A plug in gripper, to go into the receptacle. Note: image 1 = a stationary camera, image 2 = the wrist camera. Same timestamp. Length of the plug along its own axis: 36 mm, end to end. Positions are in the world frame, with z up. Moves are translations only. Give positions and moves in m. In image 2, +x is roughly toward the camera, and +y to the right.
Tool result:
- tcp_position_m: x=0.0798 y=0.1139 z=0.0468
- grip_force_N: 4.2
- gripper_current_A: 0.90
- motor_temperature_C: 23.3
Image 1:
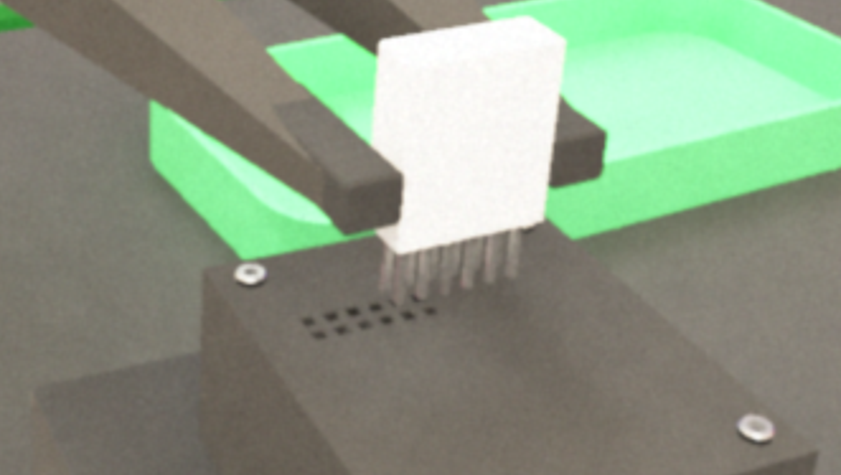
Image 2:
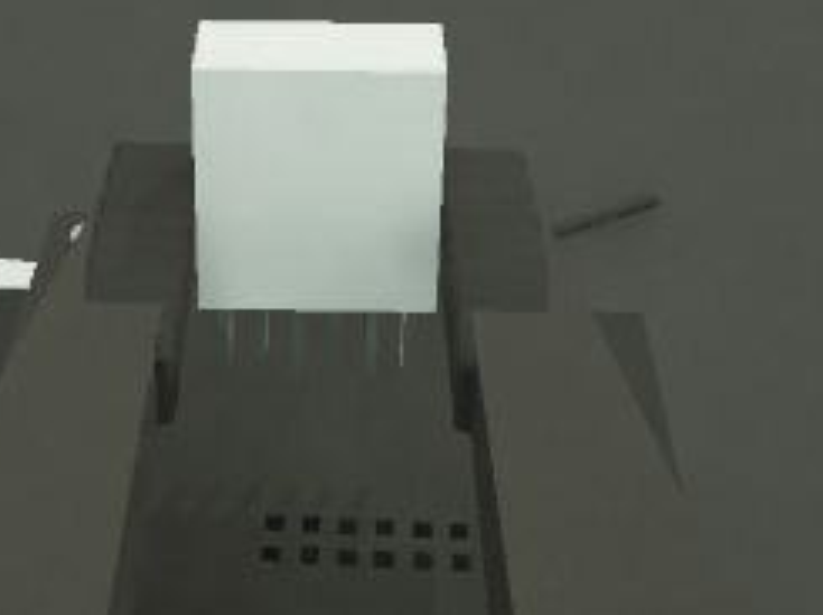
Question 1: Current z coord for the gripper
0.0468 m
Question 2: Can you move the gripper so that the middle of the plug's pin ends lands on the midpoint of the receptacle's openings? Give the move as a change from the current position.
x=0.0112 y=0.0055 z=-0.0111
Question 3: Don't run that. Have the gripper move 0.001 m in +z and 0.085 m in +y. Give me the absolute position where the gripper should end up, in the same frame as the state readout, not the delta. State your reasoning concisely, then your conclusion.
Now at x=0.0798 y=0.1139 z=0.0468
Move by x=0.0000 y=0.0850 z=0.0010
x: 0.0798 + 0.0000 = 0.0798
y: 0.1139 + 0.0850 = 0.1989
z: 0.0468 + 0.0010 = 0.0478
So: x=0.0798 y=0.1989 z=0.0478
